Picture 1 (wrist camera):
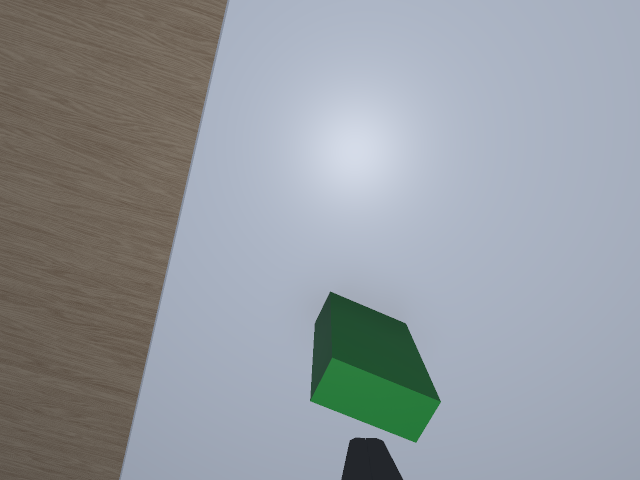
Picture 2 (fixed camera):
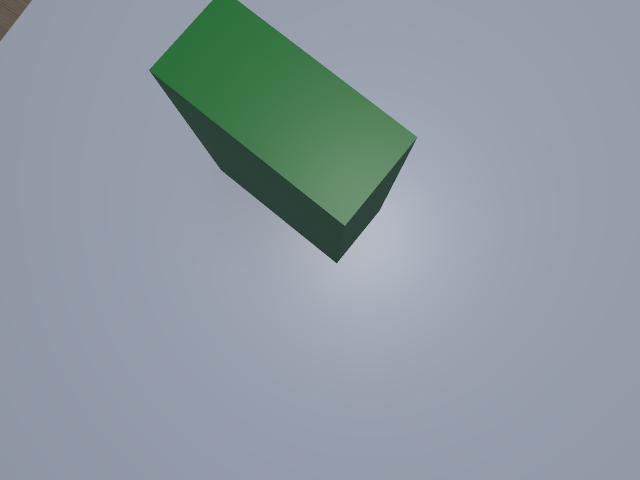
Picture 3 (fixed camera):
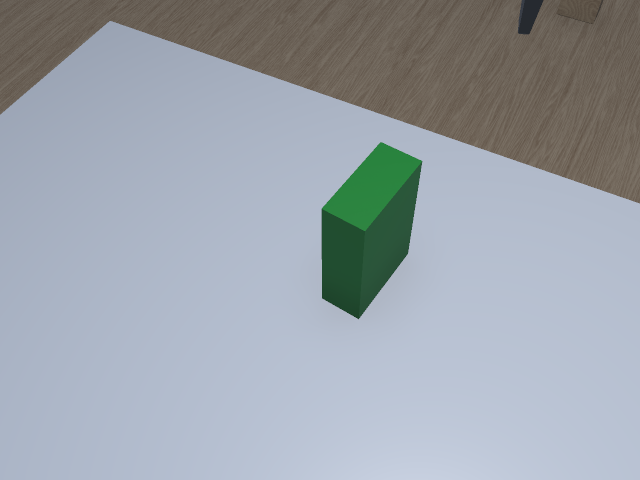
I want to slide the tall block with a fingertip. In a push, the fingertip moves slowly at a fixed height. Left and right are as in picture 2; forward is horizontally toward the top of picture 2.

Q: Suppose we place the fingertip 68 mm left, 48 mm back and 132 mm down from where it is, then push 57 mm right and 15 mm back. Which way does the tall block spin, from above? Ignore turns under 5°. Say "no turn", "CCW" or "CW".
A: no turn
